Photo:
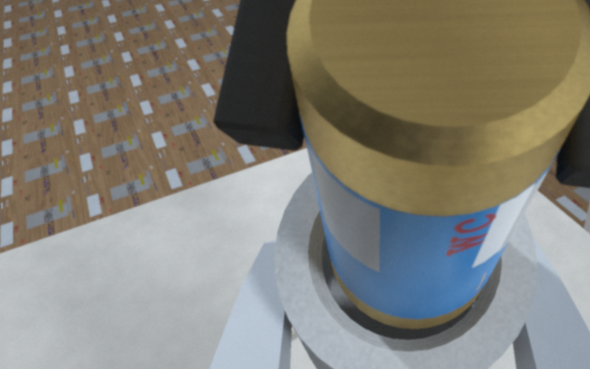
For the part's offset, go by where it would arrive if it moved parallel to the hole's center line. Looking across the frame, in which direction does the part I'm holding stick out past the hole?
To the right.
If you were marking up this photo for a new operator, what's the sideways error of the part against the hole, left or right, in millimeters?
Right, 0.8 mm
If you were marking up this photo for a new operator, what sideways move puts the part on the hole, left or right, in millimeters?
Left, 0.8 mm
